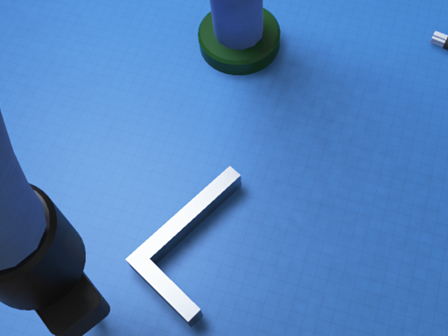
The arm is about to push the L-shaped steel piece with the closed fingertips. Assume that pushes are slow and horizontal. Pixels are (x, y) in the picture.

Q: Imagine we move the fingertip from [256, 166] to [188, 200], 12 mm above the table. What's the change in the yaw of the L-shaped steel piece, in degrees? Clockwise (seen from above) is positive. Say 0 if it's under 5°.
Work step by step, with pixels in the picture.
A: In the picture, it goes mostly left.
The center of mass is at [181, 243].
The push's line passes above the center of mass.
Pushing left, above the center of mass, turns it counterclockwise.
Answer: -14
